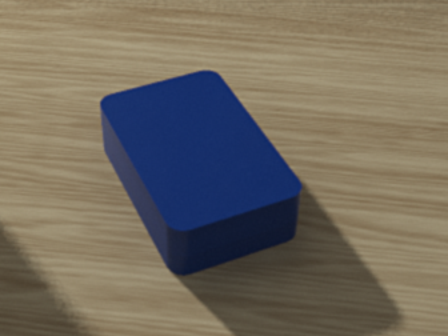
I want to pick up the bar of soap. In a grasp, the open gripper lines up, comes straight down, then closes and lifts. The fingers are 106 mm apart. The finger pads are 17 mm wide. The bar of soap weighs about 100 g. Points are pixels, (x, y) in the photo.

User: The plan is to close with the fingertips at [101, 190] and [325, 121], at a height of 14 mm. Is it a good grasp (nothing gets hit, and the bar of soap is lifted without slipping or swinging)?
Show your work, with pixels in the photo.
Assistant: Way in: clear.
The fingers overlap it by 12 mm from their tips.
Width at the pads: 56 mm
Once gripped, the pads press on it head-on.
Weight: about 100 g
Center of mass: [195, 165], 1 mm horizontally from the middle of where it's gripped
The pads can hold that.
Answer: Yes
